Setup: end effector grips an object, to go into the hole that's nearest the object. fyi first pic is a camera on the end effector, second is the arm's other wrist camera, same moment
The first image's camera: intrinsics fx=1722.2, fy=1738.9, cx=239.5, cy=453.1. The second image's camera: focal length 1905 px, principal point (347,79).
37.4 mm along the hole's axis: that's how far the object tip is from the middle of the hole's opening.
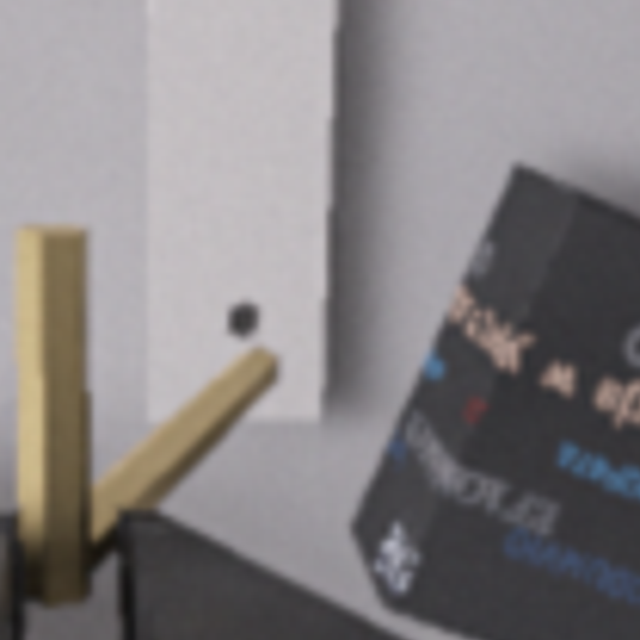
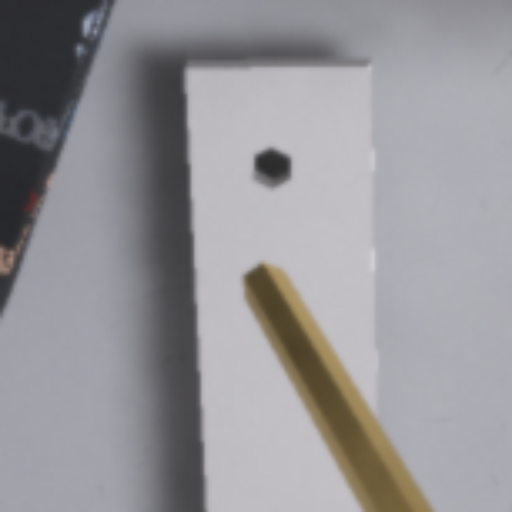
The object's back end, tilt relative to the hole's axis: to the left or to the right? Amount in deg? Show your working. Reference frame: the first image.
Leading end at (260,366)
50 mm back along its center line: (160,462)
If it were straight, that would be at (301,480)
The difference has a component of 139.4 px to the left
At about 9.29 px/mm, that's 139.4 / 9.29 = 15.0 mm
Its back end leans asin(15.0 / 50) = 17° that way, so its leading end points to the right
Final answer: left, 17°

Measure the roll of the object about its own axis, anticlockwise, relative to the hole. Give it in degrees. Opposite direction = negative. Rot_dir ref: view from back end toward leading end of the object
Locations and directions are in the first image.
1

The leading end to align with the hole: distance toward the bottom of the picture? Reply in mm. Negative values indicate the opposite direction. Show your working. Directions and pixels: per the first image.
Leading end at (260,366), hole at (245,321)
Gap along the axis ≈ 37.4 mm
Pushed straight in, it lands at (239,308)
Its miss has a component of 13.0 px toward the top of the picture
Scale that way ≈ 6.35 px/mm
Offset = 13.0 / 6.35 = 2.0 mm
Final answer: 2.0

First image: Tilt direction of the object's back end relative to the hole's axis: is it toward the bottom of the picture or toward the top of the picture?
up

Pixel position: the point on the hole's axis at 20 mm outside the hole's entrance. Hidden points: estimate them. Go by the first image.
(256,351)

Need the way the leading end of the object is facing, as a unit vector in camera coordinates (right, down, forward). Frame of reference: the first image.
[0.23, -0.25, 0.94]

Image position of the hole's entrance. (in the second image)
(271,168)

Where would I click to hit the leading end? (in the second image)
(263,282)

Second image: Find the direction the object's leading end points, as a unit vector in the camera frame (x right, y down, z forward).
[-0.28, -0.31, 0.91]

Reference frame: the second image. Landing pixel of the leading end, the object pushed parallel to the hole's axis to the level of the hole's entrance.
(278,180)

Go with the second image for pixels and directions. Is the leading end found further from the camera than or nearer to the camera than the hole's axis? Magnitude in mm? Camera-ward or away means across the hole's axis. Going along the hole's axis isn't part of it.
further, 1.8 mm

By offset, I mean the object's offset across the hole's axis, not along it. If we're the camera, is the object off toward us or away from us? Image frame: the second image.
away from us
